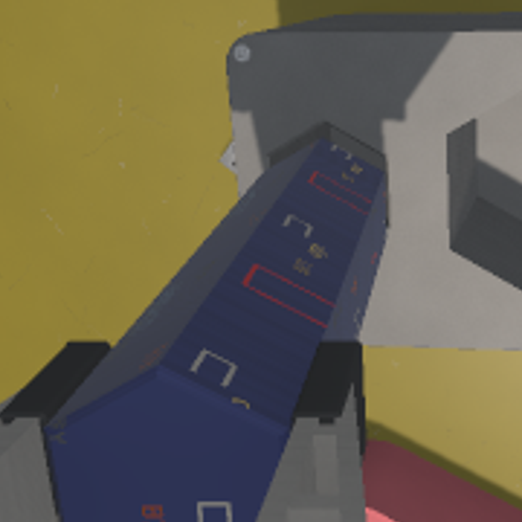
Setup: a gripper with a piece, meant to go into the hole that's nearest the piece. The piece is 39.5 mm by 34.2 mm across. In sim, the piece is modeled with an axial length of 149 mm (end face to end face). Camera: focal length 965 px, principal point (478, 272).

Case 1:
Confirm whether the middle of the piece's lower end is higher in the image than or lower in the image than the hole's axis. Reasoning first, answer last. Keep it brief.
Tip at (326, 204), hole at (327, 191)
Gap along the axis ≈ 5.8 mm
Pushed straight in, it lands at (331, 199)
Its miss has a component of 8.0 px down in the image
Scale that way ≈ 3.34 px/mm
Offset = 8.0 / 3.34 = 2.4 mm
Answer: Lower

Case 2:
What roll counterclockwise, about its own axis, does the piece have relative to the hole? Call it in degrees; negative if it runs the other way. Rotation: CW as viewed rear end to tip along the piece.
-1

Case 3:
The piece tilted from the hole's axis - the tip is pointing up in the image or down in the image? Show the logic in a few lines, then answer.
Tip at (326, 204)
50 mm back along its center line: (295, 262)
If it were straight, that would be at (269, 255)
The difference has a component of 6.7 px down in the image
At about 4.02 px/mm, that's 6.7 / 4.02 = 1.7 mm
Its rear end leans asin(1.7 / 50) = 2° that way, so its tip points up in the image
Answer: Up

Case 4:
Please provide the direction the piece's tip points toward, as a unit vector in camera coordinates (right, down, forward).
[0.00, -0.34, 0.94]
